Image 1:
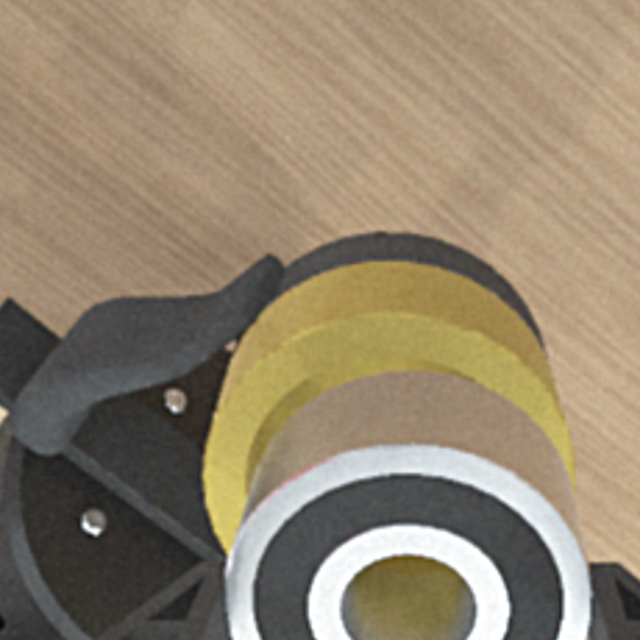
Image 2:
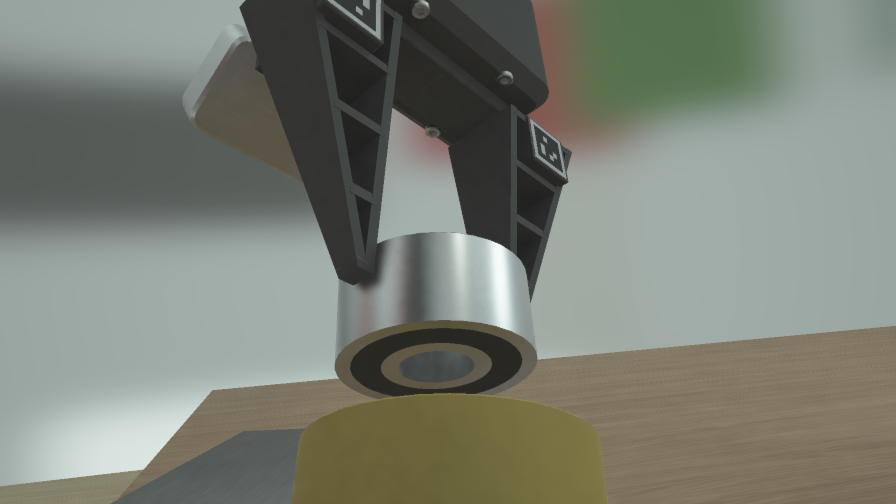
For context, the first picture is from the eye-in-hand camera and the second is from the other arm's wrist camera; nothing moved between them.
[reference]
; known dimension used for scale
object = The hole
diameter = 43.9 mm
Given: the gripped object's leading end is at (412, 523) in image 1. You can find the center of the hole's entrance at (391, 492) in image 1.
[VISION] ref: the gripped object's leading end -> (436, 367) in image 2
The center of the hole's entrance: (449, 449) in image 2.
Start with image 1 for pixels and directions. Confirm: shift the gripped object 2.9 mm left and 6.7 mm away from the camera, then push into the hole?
Not yet. Tilt the gripped object's rear end 2 degrees right, pivoting on its leading end. Then make that move, and guide it straight in.
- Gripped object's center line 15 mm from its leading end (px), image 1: (409, 586)
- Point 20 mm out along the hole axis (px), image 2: (449, 352)
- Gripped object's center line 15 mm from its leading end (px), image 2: (434, 305)
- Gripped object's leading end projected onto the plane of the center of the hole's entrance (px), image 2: (435, 459)
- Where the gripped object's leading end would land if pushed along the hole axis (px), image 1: (410, 452)

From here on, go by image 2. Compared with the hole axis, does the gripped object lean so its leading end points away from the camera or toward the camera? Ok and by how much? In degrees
0 degrees
